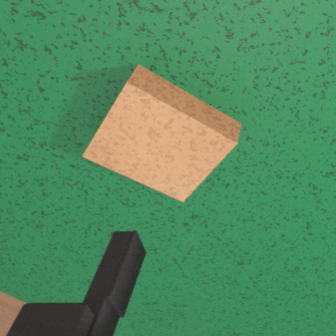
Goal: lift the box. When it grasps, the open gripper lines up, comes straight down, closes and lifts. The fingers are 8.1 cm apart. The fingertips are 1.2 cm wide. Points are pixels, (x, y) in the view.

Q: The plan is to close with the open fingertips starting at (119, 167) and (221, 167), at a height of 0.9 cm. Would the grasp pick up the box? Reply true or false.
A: false
